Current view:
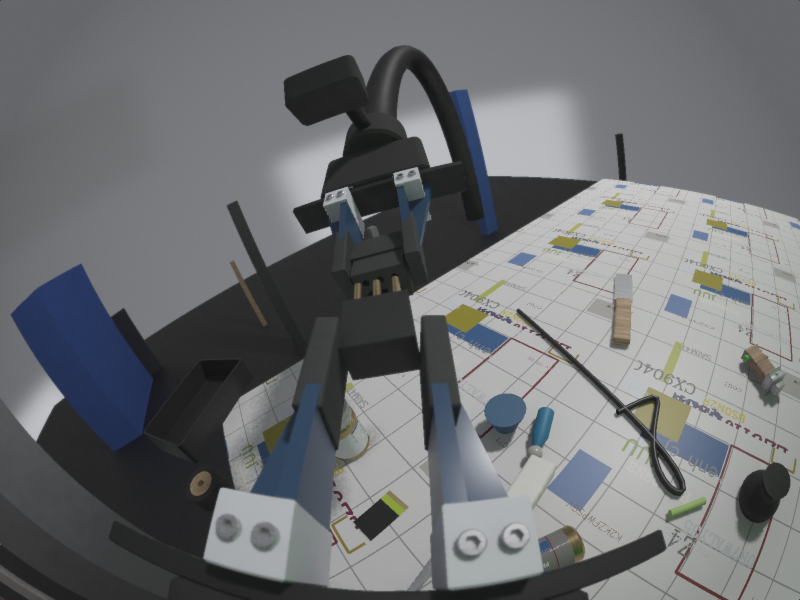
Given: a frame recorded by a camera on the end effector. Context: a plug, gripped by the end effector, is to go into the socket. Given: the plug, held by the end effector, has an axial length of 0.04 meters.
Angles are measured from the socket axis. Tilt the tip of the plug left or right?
Right

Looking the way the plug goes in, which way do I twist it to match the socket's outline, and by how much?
Counterclockwise, 6°

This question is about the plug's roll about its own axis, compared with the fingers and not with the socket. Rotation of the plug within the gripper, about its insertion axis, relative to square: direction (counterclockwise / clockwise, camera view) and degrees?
counterclockwise, 8°

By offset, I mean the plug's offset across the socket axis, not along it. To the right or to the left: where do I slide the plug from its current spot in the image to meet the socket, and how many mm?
To the right, 1.8 mm

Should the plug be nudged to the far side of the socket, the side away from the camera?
Yes

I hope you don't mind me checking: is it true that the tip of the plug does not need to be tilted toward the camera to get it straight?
No

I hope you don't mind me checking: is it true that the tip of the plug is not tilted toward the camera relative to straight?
Yes
